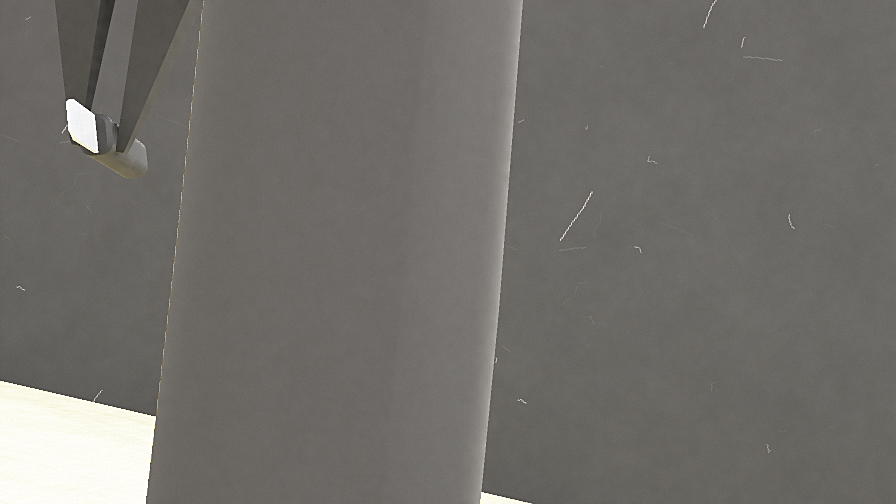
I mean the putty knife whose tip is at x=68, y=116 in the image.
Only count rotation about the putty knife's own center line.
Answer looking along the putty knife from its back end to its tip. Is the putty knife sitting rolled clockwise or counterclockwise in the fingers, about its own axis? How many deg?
clockwise, 16°
